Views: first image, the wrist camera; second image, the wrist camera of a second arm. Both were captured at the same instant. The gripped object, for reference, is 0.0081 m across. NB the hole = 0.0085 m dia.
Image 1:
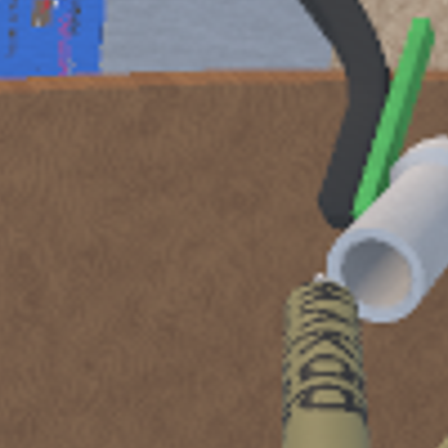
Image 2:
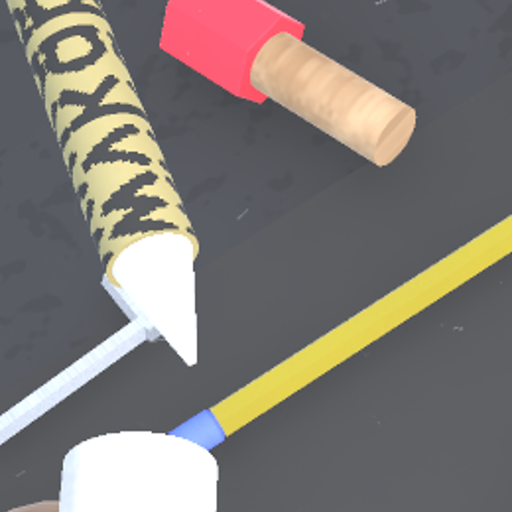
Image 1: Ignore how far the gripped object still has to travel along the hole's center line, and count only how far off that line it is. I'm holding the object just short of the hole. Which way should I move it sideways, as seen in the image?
Right.

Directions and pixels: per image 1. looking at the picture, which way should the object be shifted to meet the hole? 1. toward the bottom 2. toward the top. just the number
1

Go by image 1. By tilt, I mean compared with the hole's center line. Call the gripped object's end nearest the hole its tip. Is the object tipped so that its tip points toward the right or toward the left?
Its tip points toward the left.

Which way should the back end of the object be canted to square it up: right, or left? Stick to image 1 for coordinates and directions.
It should be canted left.

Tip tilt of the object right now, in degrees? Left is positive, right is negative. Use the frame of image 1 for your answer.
+21°
